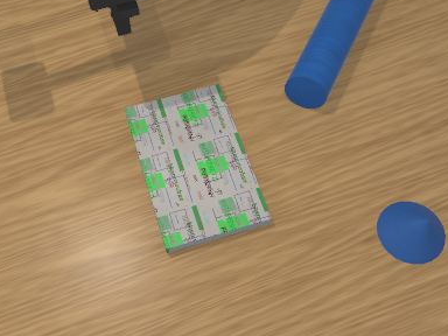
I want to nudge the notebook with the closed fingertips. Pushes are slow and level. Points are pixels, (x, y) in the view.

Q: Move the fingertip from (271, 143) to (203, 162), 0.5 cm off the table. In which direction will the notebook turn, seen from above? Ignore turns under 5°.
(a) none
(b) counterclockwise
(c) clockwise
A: a
